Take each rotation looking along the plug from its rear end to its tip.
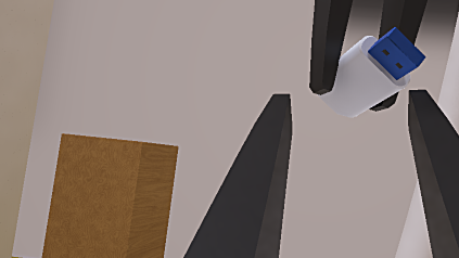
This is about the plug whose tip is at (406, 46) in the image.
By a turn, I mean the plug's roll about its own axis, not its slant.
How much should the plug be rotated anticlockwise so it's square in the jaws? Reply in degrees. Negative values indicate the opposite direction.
-30
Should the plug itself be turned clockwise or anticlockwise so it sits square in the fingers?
Clockwise
